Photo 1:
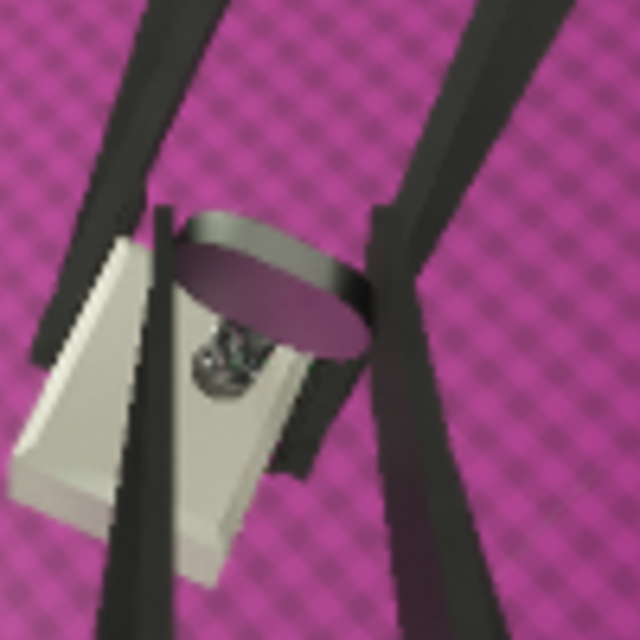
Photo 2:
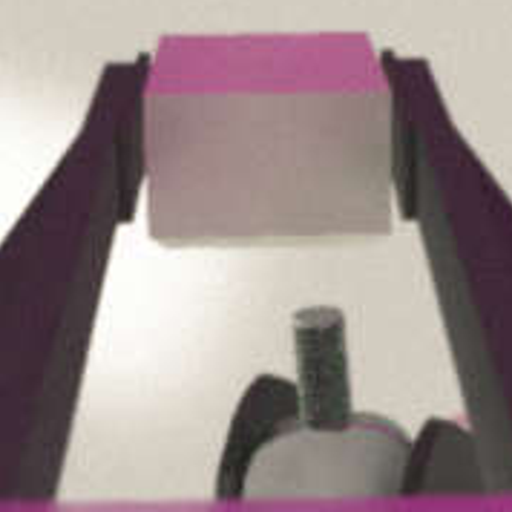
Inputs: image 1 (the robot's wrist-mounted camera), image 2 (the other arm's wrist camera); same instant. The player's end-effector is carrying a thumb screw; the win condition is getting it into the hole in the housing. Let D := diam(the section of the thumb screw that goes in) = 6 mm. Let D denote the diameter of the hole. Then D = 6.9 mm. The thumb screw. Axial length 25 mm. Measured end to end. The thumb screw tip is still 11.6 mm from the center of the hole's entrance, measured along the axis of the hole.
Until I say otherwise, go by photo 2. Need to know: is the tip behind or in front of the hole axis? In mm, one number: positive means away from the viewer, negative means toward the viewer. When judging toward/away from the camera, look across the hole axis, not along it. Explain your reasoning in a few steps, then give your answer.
Photo 2: tip at (317, 314), hole at (307, 219)
Photo 1: tip at (233, 361), hole at (224, 369)
Let g be the gap along the axis, d the offset away from photo 2's camera, and s the offset to the right in photo 2
s ≈ 0.9 mm
In photo 2 it looks 9.9 mm out along the axis: 0.94 g - 0.33 d = 9.9
In photo 1 it looks 1.0 mm out along the axis: 0.35 g - 0.93 d - 0.08 s = 1.0
Solving: g = 11.7 mm, d = 3.2 mm
=> +3.2

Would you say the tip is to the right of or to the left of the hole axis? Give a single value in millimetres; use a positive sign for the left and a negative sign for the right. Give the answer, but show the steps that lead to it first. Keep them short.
Tip at (317, 314), hole at (307, 219)
Gap along the axis ≈ 11.6 mm
Pushed straight in, it lands at (316, 208)
Its miss has a component of 8.9 px to the right
Scale that way ≈ 9.47 px/mm
Offset = 8.9 / 9.47 = 0.9 mm
=> -0.9

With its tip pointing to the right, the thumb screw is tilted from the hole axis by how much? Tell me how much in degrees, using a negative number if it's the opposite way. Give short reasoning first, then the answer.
Tip at (317, 314)
10 mm back along its center line: (325, 406)
If it were straight, that would be at (318, 404)
The difference has a component of 7.1 px to the right
At about 9.29 px/mm, that's 7.1 / 9.29 = 0.8 mm
Its rear end leans asin(0.8 / 10) = 5° that way, so its tip points to the left
=> -5
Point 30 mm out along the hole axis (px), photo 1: (257, 257)
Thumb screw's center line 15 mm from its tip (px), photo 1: (266, 300)
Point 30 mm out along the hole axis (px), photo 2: (310, 494)
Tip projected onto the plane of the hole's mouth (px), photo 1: (221, 400)

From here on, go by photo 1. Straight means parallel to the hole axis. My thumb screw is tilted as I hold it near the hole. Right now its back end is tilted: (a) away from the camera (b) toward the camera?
a

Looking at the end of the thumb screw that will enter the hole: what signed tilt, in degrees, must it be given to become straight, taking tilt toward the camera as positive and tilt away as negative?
-3°
